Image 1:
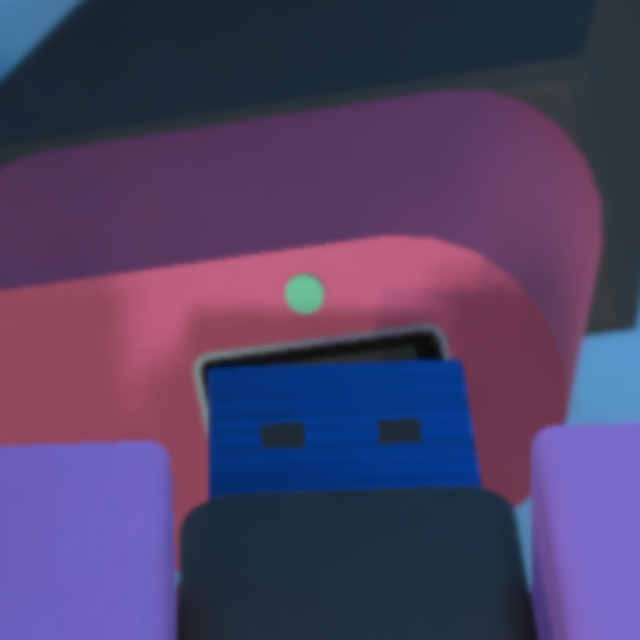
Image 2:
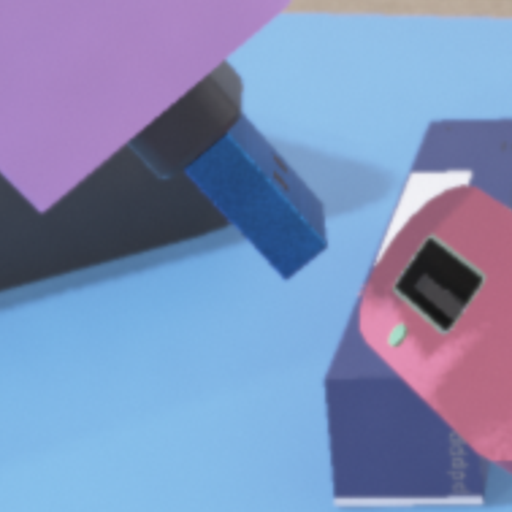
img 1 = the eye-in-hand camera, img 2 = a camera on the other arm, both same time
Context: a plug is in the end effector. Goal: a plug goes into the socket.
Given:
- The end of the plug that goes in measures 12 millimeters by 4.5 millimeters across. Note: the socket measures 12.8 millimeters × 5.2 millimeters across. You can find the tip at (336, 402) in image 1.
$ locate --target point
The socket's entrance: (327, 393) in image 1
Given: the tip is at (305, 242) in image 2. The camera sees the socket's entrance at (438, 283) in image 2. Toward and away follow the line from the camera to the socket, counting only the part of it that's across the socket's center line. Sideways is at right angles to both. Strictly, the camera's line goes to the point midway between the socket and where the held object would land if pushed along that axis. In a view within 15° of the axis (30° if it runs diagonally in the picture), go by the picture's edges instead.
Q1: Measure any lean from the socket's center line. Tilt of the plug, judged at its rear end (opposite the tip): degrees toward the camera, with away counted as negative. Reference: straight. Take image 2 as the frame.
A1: -9°
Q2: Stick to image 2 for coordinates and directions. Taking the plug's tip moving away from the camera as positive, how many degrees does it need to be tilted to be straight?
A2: 9°
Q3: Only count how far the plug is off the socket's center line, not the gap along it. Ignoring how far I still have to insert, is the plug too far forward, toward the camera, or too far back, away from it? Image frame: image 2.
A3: It's too far back.
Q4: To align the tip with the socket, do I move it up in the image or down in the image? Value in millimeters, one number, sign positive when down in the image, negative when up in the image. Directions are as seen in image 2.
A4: -3.3
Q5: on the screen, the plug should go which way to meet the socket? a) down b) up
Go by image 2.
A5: b
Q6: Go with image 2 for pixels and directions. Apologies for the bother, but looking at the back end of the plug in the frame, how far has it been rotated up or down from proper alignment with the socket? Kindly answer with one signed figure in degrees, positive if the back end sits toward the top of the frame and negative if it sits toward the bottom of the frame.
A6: +14°
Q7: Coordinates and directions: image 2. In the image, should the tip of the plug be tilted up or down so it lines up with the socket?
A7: up
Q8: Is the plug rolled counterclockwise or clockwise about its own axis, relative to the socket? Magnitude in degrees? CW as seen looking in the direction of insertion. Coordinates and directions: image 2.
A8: 11° clockwise
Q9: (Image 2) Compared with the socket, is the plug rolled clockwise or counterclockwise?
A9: clockwise
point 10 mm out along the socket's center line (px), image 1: (292, 477)
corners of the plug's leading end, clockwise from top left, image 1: (208, 365), (463, 355), (463, 438), (211, 448)
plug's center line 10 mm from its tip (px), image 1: (347, 536)
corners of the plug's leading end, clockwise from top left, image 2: (283, 238), (324, 204), (329, 247), (285, 283)
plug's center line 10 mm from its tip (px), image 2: (222, 149)
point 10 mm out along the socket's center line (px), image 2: (345, 219)
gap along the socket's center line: 10.4 mm
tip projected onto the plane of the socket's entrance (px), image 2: (401, 306)
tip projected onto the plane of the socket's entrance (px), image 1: (370, 321)
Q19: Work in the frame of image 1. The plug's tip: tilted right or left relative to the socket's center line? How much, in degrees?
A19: 15° left
